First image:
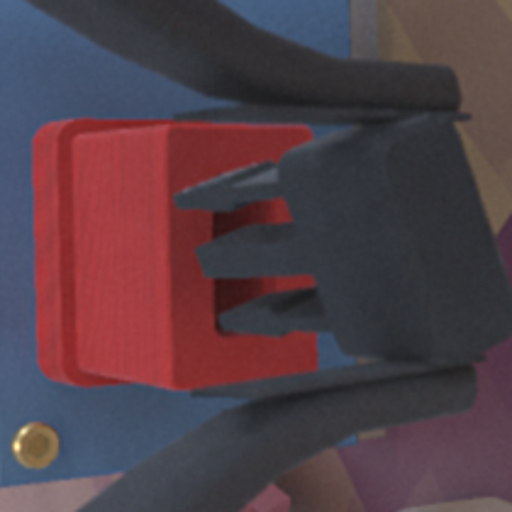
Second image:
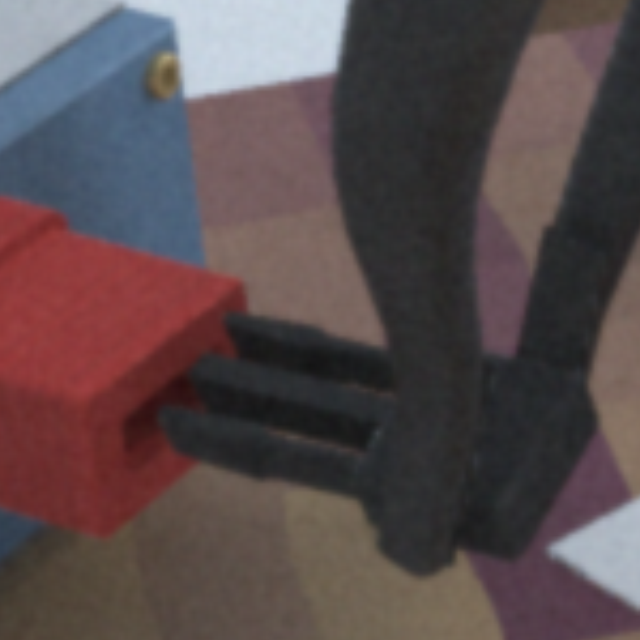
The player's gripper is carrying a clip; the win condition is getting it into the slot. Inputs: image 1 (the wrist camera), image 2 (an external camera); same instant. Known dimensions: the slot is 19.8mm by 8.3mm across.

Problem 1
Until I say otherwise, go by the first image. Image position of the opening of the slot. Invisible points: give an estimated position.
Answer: (244, 255)
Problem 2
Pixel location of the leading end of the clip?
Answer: (224, 251)
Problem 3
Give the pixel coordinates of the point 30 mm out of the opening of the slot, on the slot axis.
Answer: (371, 260)
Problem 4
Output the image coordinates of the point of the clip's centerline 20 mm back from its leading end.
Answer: (305, 247)
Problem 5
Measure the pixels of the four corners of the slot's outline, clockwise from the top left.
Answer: (210, 173), (273, 173), (276, 334), (214, 338)
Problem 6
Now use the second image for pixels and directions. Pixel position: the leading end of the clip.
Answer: (202, 381)
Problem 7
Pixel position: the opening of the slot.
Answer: (175, 408)
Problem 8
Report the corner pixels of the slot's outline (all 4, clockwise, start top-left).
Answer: (120, 420), (222, 339), (229, 396), (128, 478)
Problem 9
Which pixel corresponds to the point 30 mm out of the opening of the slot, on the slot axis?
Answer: (380, 467)
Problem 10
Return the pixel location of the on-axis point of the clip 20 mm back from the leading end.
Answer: (342, 416)
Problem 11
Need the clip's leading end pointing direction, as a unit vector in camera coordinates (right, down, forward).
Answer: [-0.90, -0.15, 0.41]
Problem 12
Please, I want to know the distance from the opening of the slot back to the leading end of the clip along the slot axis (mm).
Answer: 4.1
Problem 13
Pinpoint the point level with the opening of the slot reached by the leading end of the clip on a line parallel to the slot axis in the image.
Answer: (174, 373)
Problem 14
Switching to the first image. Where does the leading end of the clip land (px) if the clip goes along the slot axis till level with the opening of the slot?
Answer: (209, 251)
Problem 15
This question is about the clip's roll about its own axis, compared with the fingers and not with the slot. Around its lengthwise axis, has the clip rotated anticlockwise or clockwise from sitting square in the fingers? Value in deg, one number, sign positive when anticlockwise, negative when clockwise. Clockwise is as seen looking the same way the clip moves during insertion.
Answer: 19
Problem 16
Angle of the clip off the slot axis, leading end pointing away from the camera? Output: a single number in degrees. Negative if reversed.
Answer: 0
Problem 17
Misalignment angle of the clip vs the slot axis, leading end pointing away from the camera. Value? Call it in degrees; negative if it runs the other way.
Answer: 0
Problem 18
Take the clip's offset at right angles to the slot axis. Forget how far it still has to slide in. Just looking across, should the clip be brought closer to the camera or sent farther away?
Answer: farther away
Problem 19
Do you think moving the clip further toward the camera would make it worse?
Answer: Yes
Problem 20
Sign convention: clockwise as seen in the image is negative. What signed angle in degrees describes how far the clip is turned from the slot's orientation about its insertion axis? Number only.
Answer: 20
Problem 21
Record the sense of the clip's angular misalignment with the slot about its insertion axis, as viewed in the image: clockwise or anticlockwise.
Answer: anticlockwise
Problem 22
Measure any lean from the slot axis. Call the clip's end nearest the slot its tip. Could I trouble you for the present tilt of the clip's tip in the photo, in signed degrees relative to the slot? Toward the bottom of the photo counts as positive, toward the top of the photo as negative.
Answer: +2°
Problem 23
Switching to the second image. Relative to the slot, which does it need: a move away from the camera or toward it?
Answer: away
